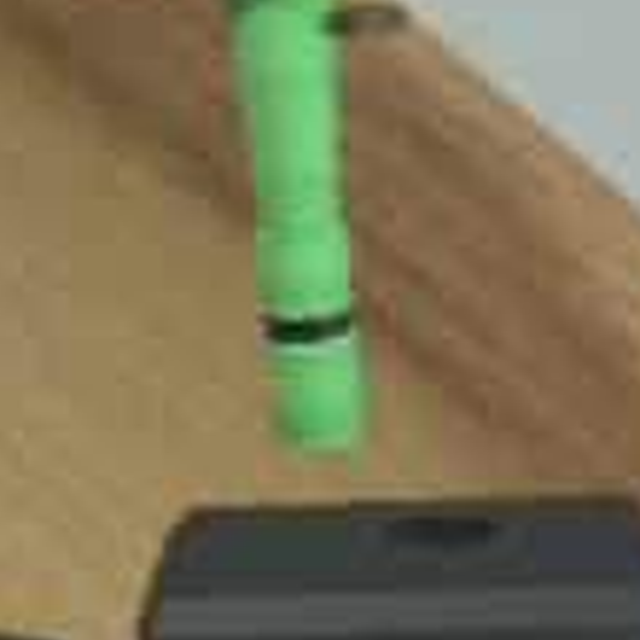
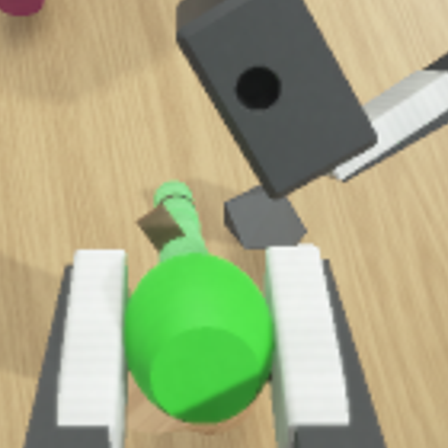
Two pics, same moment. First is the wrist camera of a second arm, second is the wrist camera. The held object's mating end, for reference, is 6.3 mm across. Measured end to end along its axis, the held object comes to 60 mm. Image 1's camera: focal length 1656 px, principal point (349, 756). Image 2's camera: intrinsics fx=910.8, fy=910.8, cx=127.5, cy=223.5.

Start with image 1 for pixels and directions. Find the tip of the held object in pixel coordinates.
(318, 434)

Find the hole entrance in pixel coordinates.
(442, 526)

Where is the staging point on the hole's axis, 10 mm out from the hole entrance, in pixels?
(440, 366)

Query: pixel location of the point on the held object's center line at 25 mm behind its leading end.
(285, 69)

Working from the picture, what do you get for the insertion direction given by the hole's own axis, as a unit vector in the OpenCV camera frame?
[0.04, 0.89, 0.45]

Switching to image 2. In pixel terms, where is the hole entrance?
(257, 89)

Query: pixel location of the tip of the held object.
(173, 198)

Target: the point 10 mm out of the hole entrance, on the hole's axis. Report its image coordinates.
(263, 101)

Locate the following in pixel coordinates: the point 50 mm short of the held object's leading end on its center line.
(197, 333)

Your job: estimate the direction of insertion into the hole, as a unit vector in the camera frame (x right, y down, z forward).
[0.05, -0.31, 0.95]

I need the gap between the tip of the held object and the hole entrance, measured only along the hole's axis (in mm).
0.3 mm

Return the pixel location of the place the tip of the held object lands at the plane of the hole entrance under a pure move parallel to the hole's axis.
(173, 198)

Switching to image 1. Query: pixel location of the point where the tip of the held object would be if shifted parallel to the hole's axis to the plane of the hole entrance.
(318, 439)

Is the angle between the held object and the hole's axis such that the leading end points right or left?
right

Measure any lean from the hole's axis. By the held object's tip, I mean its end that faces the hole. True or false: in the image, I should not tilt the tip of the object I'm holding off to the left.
False

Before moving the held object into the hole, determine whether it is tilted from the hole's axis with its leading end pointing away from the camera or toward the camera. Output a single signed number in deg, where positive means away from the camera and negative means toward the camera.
3

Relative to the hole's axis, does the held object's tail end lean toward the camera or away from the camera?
toward

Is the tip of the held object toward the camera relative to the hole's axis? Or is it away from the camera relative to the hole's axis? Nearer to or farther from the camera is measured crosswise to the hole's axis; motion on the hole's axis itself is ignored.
away

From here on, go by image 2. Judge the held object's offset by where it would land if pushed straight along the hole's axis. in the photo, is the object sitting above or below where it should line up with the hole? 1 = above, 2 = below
2

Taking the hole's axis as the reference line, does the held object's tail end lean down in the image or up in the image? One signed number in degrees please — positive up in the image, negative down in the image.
-1
